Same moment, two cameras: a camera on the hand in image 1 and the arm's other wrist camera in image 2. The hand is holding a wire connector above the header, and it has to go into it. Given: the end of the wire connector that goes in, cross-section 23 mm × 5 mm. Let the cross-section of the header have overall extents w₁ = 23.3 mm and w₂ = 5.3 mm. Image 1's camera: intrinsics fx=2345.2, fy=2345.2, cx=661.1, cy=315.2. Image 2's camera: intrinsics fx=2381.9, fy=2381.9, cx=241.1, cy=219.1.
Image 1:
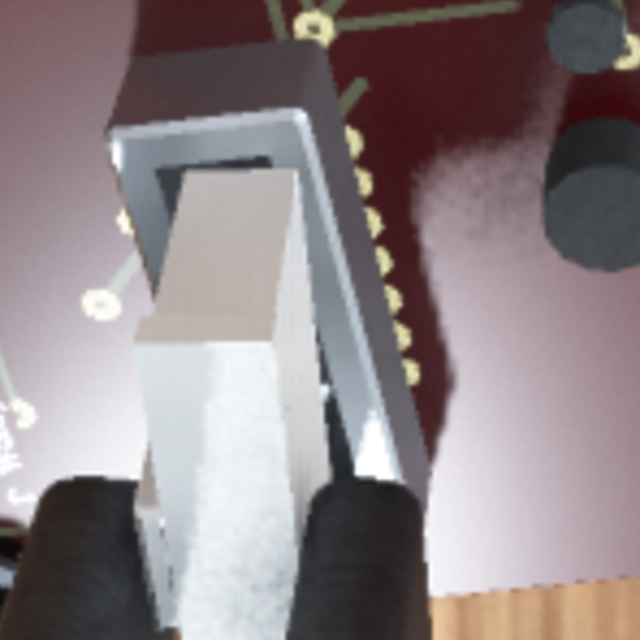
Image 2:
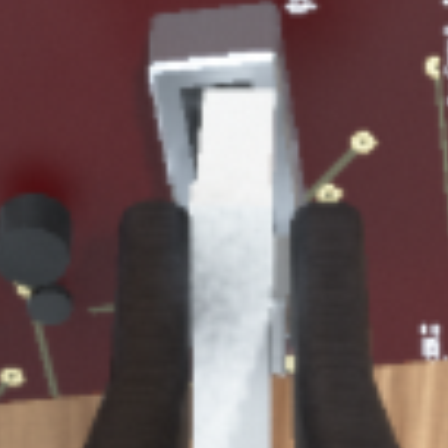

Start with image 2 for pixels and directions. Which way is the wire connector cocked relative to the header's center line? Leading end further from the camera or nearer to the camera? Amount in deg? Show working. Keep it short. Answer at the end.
If it were straight, the wire connector would be seen about 39° from end-on
It's seen about 39° from end-on
Its tail end leans 39 - 39 = 0°
Answer: 0 degrees
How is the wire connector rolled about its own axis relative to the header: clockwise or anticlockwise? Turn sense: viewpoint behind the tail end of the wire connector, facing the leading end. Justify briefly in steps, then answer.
Across its leading end, its midline runs from x=206, y=211 to x=273, y=213
Matched to the header, that would run from x=206, y=214 to x=272, y=209
So it's rolled about 8° clockwise
Answer: Clockwise
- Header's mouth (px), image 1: x=271, y=365
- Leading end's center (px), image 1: x=267, y=370
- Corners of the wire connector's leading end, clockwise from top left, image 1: x=186, y=167, x=298, y=165, x=339, y=550, x=240, y=553
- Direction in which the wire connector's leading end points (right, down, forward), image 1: [-0.04, -0.59, 0.81]
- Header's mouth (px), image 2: x=237, y=209
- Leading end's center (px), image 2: x=239, y=212
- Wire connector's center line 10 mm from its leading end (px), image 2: x=233, y=300
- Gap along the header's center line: 0.3 mm
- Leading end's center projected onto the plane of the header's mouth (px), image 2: x=239, y=209
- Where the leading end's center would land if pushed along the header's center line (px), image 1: x=268, y=366
